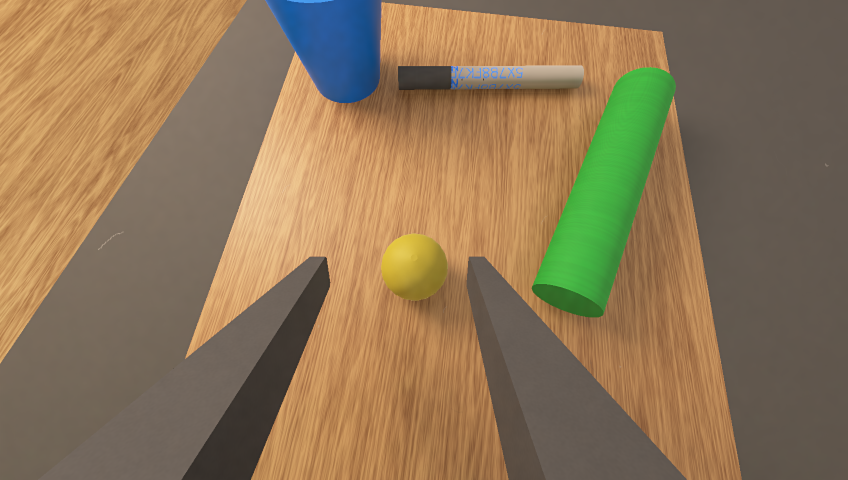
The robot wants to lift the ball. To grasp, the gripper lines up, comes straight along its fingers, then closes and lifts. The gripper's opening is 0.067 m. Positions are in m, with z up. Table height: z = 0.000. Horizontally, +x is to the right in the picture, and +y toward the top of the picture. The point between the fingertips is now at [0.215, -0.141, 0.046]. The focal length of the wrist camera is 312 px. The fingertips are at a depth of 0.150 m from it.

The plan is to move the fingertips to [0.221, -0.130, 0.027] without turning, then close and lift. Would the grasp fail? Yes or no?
No

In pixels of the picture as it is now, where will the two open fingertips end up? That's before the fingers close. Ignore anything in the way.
[351, 259] and [472, 259]
